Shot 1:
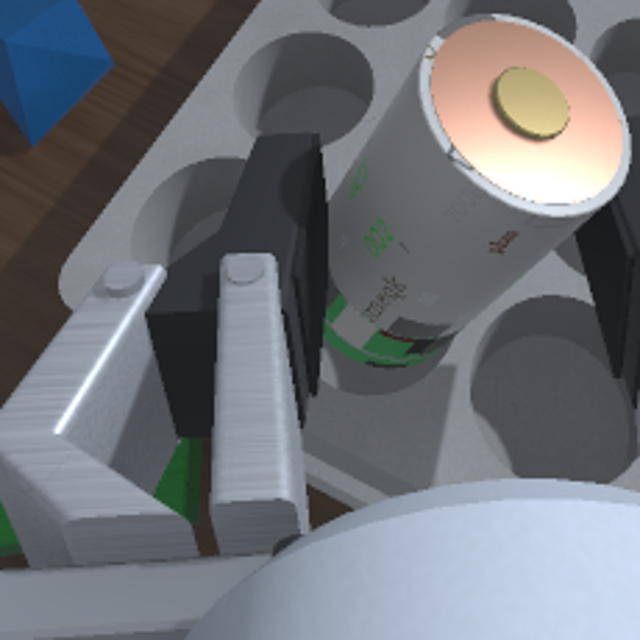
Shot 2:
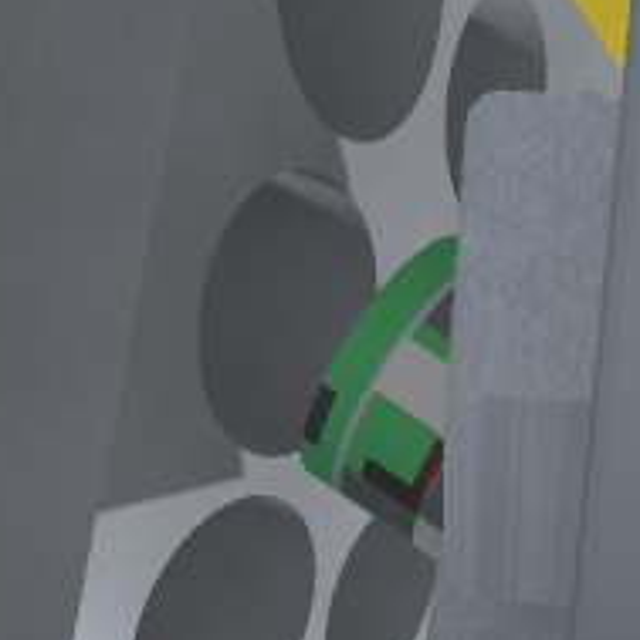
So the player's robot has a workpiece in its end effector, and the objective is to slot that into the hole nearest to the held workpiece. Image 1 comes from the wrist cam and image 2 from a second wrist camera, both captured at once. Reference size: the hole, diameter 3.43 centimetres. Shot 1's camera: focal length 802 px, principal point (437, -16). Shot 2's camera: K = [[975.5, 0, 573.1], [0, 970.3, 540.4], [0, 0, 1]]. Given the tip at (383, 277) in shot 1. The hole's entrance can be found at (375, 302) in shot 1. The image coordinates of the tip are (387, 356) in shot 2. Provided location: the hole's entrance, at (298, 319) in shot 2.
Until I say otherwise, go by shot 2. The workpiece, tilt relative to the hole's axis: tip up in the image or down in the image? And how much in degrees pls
Up, 20 degrees
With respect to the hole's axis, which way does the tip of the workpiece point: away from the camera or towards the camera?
Towards
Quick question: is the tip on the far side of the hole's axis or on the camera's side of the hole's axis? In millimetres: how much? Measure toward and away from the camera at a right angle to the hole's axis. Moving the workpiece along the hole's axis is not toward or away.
Far side, 1.5 mm
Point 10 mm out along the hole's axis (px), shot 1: (372, 284)
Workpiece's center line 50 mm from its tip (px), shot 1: (495, 144)
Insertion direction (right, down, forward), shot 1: [0.01, 0.65, 0.76]
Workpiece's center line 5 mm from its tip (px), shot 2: (422, 380)
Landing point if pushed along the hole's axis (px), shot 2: (303, 335)
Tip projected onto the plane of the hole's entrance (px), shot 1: (386, 299)
